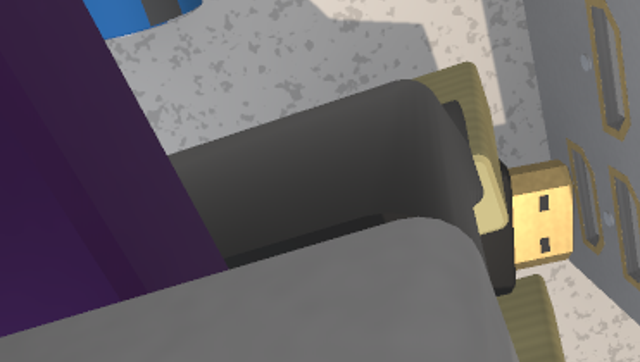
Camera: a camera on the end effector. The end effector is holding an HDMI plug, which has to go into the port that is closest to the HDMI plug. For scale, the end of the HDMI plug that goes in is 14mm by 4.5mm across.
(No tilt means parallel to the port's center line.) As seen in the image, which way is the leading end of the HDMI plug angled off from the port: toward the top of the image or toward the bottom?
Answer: bottom
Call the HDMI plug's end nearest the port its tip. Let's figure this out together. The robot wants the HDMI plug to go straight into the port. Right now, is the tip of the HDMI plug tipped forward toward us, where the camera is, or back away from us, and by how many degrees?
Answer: Back away from us, 3 degrees.
